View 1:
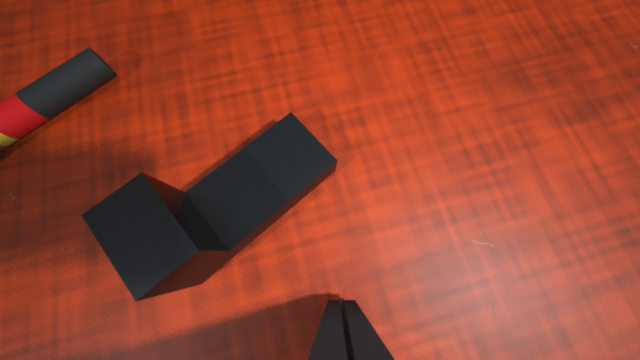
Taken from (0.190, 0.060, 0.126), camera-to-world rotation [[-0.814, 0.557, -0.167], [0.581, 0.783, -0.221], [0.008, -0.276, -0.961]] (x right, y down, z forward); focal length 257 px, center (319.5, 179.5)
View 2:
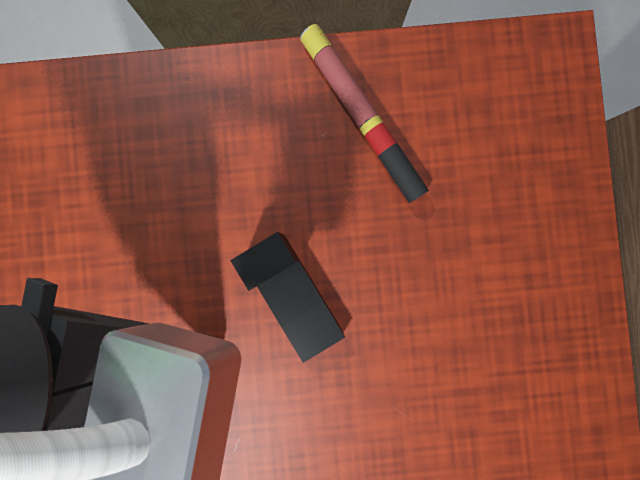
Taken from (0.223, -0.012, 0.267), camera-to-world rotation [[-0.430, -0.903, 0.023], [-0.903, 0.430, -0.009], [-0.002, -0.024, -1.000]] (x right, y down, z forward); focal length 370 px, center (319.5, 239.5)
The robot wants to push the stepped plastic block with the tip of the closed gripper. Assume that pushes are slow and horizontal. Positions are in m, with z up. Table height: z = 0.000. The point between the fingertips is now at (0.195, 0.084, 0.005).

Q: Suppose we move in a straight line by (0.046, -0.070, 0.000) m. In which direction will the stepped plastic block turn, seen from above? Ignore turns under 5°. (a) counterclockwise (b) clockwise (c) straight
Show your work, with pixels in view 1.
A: The push goes from (340, 308) to (170, 237).
In view 1, it goes mostly left.
The center of mass is at (224, 206). Projected to the push's height, it's at (232, 210).
The push's line passes below the center of mass.
Pushing left, below the center of mass, turns it clockwise.
Answer: b
